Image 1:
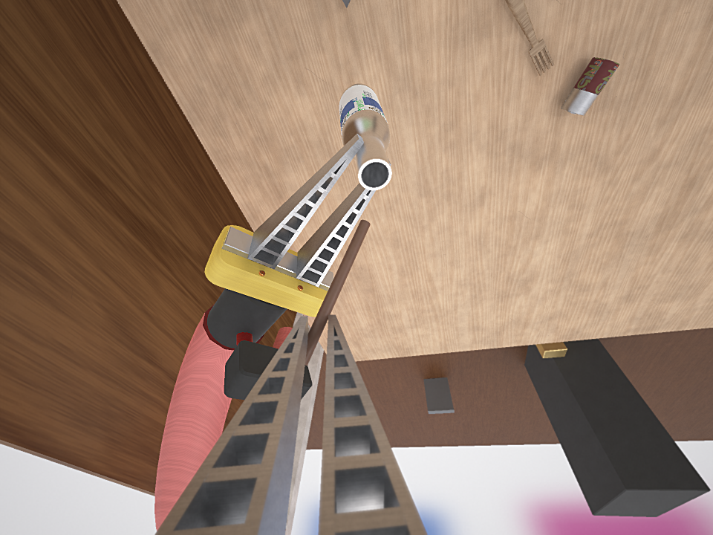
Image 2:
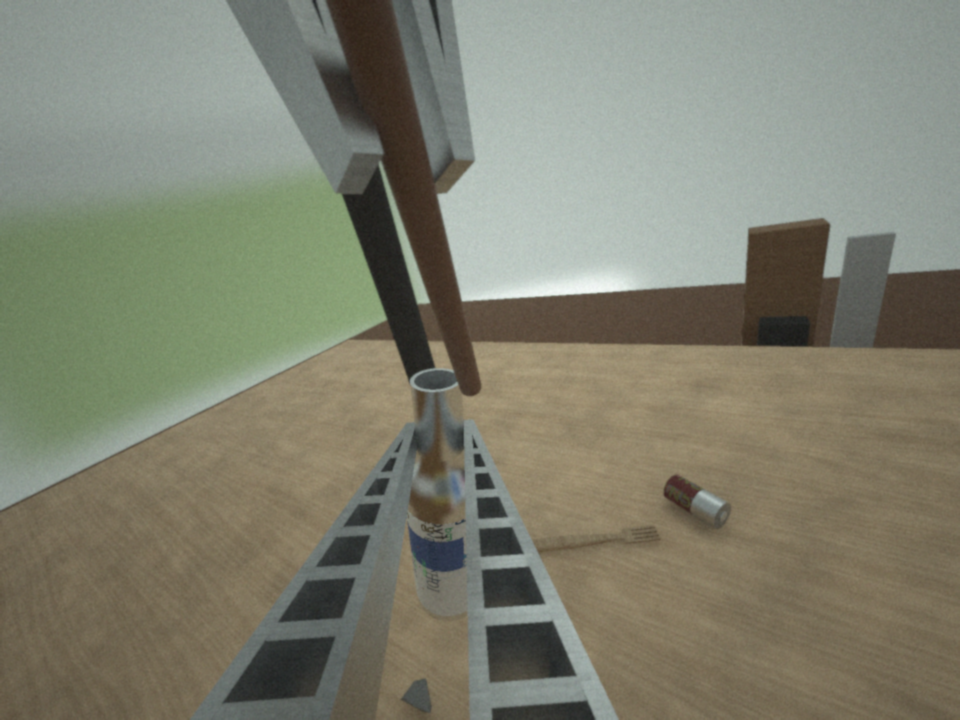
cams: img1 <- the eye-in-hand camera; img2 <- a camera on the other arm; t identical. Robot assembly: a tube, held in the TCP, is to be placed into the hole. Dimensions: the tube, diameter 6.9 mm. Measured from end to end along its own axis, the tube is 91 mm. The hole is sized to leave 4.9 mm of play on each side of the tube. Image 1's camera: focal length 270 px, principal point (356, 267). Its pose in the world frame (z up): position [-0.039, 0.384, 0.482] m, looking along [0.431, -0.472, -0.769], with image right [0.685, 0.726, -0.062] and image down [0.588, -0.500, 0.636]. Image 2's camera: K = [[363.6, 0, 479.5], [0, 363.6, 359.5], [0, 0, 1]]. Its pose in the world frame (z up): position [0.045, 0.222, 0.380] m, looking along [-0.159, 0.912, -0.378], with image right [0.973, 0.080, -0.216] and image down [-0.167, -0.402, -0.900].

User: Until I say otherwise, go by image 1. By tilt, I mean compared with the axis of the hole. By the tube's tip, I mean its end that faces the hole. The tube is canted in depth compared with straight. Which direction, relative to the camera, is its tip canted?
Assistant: Toward the camera
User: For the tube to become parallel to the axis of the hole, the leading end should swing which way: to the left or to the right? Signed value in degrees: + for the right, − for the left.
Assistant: -30.3
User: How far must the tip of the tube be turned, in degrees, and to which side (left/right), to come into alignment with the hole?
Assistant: 30.3 degrees, left
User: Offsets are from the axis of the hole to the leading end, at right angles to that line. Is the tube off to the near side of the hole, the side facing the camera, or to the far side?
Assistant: far
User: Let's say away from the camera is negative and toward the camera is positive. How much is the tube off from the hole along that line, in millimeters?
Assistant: -25.8 mm
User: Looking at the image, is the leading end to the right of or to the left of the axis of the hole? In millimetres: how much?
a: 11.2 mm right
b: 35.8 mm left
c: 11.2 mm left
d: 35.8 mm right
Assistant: c
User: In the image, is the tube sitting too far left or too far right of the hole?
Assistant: Left
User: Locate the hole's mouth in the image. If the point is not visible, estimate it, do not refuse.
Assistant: (375, 175)
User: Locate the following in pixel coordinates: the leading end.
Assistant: (365, 223)
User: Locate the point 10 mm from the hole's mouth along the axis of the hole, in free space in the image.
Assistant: (377, 184)
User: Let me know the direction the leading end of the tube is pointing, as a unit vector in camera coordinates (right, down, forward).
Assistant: [0.38, -0.87, 0.32]
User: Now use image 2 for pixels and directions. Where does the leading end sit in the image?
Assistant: (470, 386)
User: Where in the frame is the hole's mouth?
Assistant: (436, 379)
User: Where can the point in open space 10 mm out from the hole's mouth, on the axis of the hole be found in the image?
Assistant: (434, 355)
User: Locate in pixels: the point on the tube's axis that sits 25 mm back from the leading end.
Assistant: (457, 339)
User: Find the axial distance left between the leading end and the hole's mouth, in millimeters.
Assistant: 9.6
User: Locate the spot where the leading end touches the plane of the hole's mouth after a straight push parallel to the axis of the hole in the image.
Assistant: (471, 413)
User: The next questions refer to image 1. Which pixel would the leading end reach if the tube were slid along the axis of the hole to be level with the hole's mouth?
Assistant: (363, 213)
